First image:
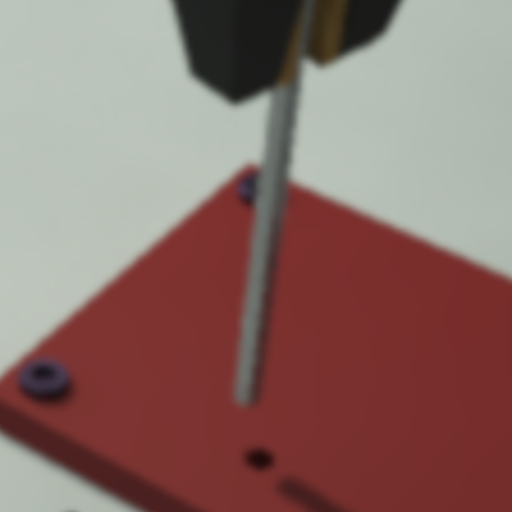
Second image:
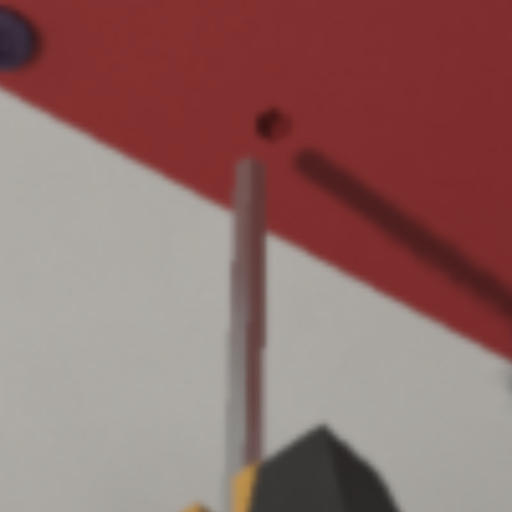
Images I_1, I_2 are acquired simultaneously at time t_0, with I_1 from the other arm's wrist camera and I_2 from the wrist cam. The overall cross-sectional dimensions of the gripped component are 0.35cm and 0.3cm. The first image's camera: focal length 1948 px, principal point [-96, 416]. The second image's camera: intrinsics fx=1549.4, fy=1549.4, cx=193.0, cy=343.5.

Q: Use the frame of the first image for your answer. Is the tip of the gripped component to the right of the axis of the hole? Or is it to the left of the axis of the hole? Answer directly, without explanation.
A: left
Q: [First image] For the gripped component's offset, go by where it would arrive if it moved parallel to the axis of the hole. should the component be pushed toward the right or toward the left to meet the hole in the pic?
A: toward the right
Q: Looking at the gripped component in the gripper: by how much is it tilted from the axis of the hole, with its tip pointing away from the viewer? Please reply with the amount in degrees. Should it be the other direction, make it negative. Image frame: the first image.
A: 1
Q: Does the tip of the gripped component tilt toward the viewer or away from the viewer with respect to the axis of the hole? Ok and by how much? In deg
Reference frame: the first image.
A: away, 1 degree
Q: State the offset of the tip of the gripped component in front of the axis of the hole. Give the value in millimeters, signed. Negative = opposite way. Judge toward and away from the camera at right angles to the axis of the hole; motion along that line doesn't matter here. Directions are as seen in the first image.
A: -0.2
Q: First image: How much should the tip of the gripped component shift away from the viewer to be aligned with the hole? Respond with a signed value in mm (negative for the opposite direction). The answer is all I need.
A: -0.2
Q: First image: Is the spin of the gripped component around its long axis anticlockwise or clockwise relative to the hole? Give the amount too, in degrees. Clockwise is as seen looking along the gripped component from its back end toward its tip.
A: Unclear from this view: probably between 27 degrees clockwise and 13 degrees anticlockwise. A closer look or another angle would help.
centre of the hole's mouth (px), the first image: [259, 459]
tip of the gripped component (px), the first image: [247, 398]
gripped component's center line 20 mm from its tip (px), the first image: [263, 268]
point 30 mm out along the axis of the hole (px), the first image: [286, 268]
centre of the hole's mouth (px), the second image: [273, 125]
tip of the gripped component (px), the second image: [250, 170]
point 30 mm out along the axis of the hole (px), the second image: [276, 294]
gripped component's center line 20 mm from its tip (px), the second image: [248, 291]
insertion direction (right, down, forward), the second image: [0.03, -0.60, 0.80]
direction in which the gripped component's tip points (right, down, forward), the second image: [0.04, -0.61, 0.79]
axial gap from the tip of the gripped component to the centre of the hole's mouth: 9.6 mm
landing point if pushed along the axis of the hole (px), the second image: [251, 122]
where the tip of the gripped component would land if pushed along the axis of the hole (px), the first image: [240, 455]
